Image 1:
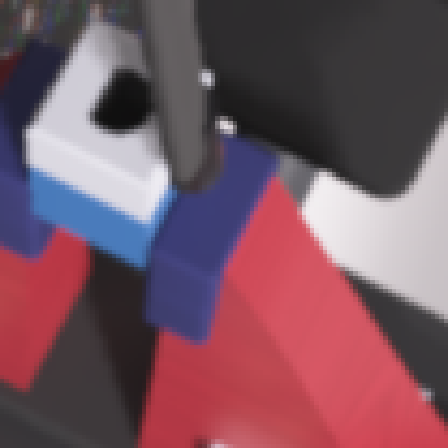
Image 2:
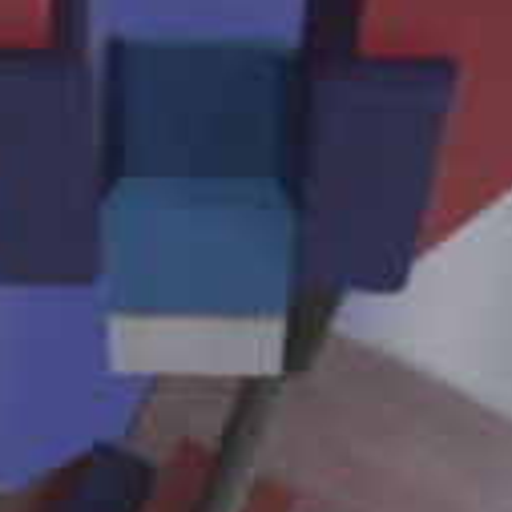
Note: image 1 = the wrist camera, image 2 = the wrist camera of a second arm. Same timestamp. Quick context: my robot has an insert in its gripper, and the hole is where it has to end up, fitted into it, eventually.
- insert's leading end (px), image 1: (190, 162)
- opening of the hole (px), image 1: (119, 100)
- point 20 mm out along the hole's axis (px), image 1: (122, 5)
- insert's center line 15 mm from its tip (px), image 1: (177, 84)
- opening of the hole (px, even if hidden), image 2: (196, 299)
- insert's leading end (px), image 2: (308, 278)
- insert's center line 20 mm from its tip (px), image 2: (261, 397)
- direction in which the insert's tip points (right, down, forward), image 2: [0.13, -0.34, -0.93]
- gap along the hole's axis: 1.8 mm
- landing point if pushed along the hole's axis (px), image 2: (309, 266)
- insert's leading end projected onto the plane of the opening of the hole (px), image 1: (189, 170)
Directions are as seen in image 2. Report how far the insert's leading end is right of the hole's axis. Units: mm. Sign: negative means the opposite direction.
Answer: 6.5
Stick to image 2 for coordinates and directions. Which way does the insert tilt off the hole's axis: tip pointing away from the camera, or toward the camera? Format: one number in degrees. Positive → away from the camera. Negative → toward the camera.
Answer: 1
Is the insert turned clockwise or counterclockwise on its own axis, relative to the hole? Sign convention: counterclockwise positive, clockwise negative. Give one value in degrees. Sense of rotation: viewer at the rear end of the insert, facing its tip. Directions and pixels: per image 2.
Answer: 26
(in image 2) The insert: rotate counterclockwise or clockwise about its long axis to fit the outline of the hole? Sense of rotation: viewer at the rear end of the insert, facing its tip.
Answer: clockwise
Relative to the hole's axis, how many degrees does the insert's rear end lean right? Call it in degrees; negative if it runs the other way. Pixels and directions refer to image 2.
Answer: -6
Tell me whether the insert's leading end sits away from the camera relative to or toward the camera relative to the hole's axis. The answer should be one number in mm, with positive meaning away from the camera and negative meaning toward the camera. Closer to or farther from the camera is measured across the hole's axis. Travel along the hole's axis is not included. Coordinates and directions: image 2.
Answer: 2.7
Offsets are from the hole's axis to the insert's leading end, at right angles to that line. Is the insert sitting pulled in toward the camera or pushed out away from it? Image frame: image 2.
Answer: Pushed out away from the camera, 2.7 mm.
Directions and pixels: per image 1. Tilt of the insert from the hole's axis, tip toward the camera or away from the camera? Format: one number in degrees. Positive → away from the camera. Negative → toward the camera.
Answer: -3
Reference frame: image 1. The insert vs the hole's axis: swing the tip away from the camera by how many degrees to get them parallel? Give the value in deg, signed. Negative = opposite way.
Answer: 3
